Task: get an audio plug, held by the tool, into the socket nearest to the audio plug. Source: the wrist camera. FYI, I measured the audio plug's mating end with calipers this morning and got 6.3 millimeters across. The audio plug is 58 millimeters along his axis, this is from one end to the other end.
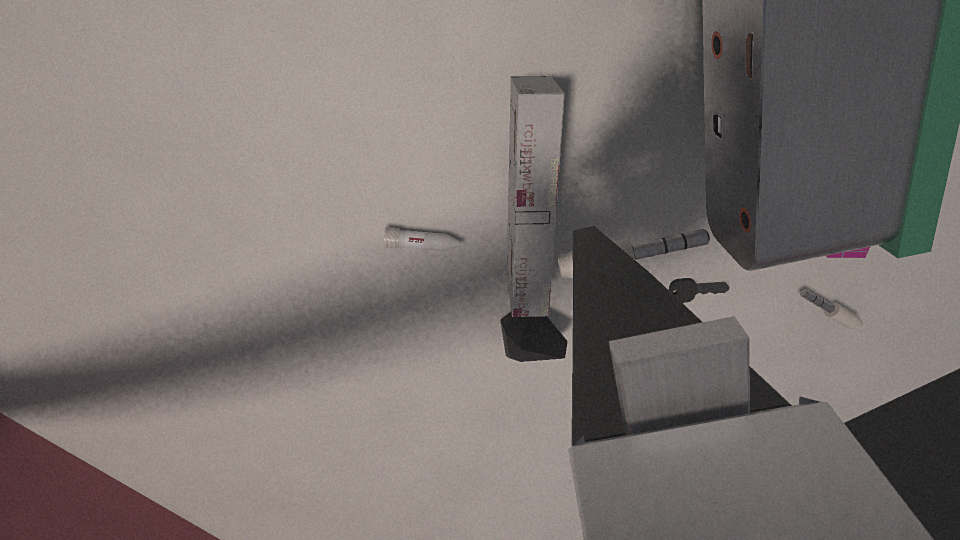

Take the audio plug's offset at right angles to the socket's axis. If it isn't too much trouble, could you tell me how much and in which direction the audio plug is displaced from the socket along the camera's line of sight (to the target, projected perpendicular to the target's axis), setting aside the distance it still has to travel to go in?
3.2 mm toward the camera
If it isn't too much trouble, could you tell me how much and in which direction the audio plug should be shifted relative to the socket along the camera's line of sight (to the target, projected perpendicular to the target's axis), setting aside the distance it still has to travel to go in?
3.2 mm away from the camera
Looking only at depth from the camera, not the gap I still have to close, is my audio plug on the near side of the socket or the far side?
It's on the near side.
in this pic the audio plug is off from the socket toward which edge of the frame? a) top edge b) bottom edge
b
